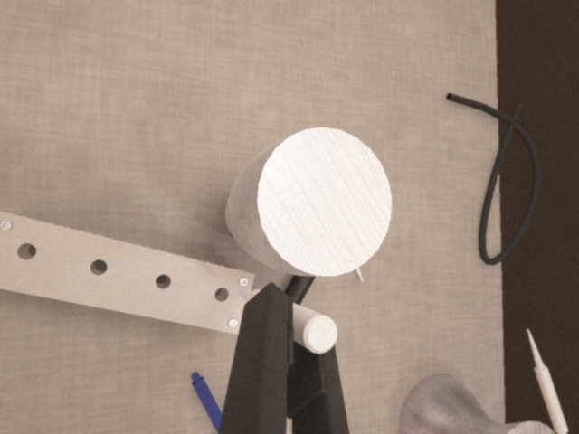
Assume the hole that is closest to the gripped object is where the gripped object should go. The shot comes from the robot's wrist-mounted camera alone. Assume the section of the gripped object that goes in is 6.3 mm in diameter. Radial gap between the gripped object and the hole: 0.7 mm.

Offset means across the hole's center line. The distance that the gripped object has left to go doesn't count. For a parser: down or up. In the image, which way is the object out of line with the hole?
up

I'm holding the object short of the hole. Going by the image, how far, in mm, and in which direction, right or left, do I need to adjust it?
4 mm, left
